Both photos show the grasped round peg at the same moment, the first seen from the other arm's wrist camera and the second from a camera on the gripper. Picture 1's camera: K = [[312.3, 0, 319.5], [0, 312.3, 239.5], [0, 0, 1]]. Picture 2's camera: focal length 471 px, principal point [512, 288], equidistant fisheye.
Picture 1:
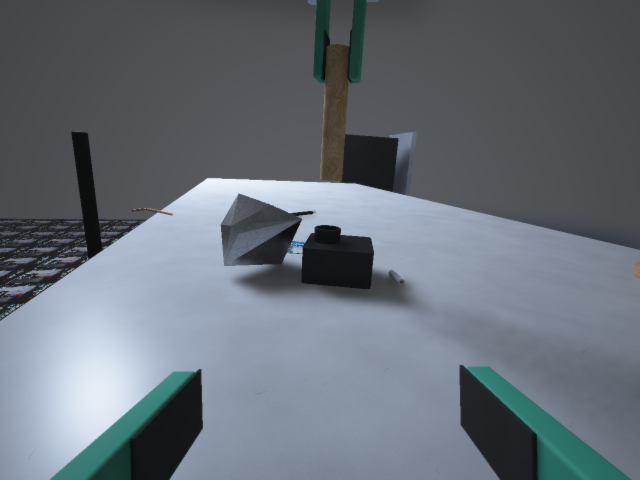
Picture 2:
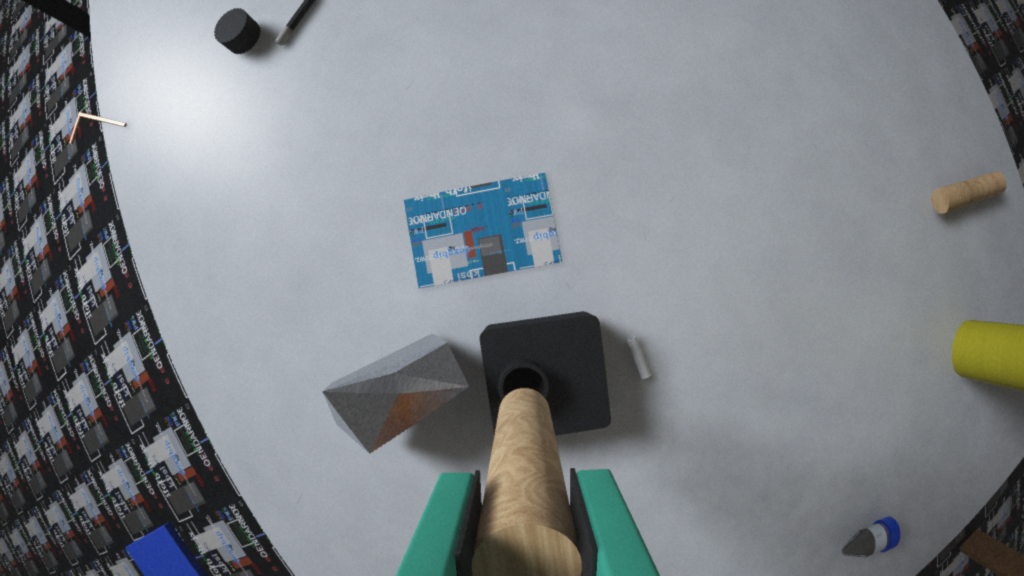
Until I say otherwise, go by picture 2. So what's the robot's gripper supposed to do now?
It's lined up and straight, so slide it straight in.
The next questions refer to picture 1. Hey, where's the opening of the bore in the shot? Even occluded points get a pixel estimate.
[327, 227]
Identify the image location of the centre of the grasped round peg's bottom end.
[330, 180]
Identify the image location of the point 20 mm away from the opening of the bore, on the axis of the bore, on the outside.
[329, 206]
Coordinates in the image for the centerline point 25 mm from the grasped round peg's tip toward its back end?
[332, 151]
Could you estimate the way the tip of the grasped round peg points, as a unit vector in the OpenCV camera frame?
[-0.05, 0.97, 0.25]
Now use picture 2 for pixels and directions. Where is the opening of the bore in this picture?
[523, 387]
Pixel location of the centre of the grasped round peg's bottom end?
[524, 412]
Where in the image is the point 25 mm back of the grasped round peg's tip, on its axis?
[524, 432]
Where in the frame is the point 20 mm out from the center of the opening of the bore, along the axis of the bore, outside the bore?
[523, 397]
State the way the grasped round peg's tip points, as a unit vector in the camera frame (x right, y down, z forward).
[0.02, -0.01, 1.00]
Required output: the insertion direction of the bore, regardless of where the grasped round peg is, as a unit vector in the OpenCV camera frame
[0.02, -0.01, 1.00]
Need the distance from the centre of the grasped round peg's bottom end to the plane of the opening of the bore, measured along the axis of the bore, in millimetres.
44.8 mm
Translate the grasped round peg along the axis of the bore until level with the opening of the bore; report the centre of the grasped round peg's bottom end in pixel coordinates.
[523, 387]
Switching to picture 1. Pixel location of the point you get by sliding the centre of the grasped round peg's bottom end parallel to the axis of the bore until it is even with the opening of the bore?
[328, 227]
